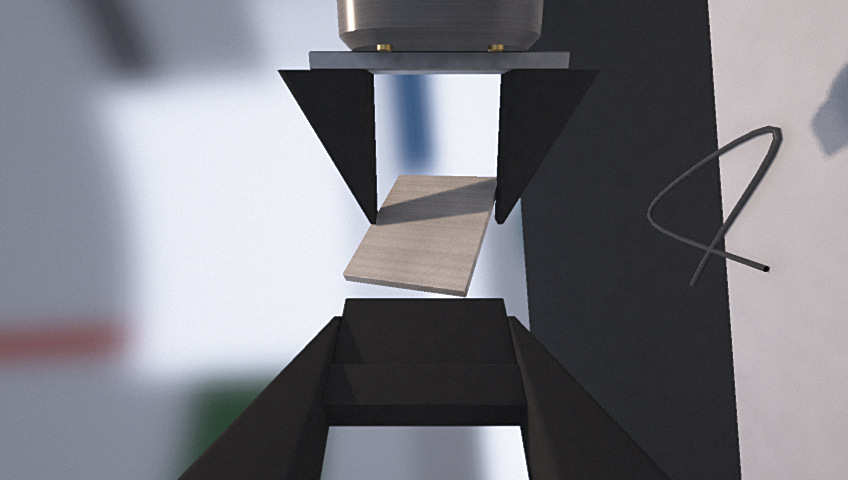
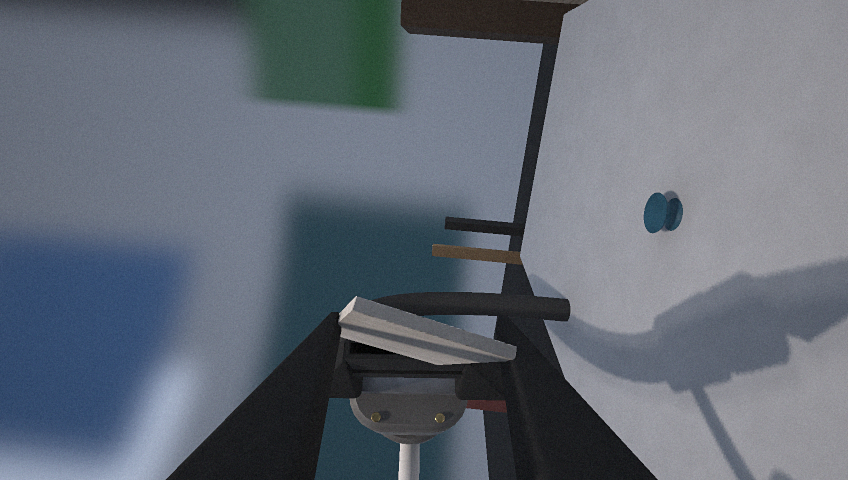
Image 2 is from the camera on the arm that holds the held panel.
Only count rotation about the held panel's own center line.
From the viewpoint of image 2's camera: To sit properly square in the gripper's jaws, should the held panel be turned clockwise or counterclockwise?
Counterclockwise
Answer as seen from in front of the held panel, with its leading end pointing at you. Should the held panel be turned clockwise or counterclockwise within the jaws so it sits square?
Clockwise
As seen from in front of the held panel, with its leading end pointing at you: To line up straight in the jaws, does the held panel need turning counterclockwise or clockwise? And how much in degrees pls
Clockwise, 13.2 deg
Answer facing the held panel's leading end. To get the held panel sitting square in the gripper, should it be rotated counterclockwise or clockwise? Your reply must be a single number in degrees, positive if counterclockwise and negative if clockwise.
-13.2
